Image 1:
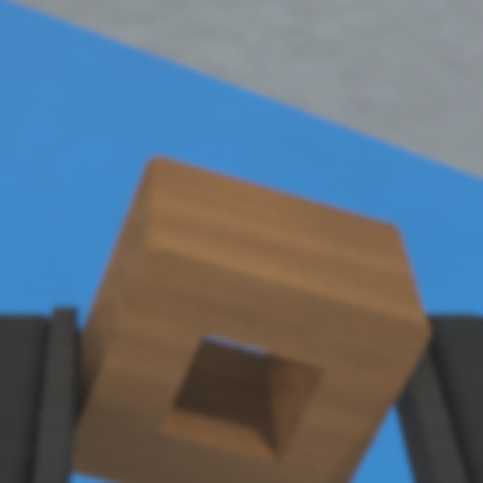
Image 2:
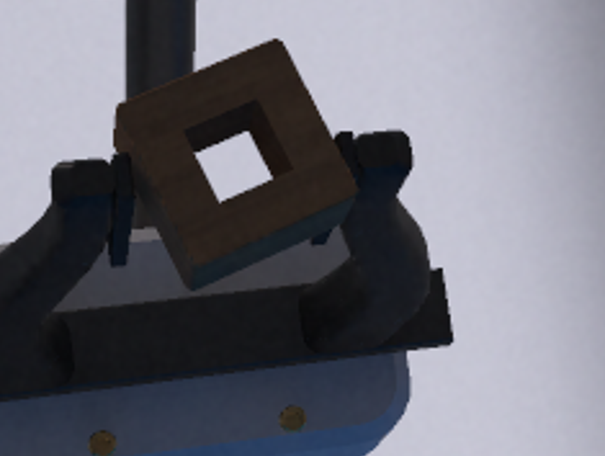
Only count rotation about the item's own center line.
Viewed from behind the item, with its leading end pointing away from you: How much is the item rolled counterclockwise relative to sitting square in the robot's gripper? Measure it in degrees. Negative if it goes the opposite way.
-18.6

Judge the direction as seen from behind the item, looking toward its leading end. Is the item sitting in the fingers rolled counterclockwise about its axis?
No
